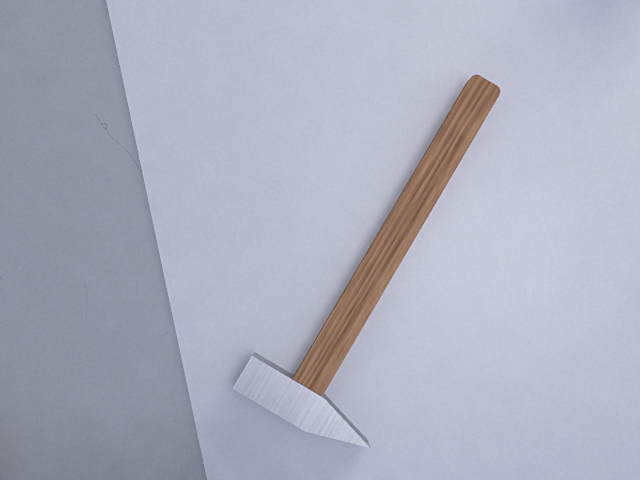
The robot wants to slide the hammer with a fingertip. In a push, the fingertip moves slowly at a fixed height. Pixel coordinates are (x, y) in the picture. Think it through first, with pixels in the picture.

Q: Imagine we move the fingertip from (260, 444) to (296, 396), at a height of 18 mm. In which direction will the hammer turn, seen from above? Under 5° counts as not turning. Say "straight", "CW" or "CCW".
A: Center of mass: (308, 376)
Looking along the push, its line passes 1 mm right of the center of mass.
That leaves almost no lever to turn it.
Answer: straight
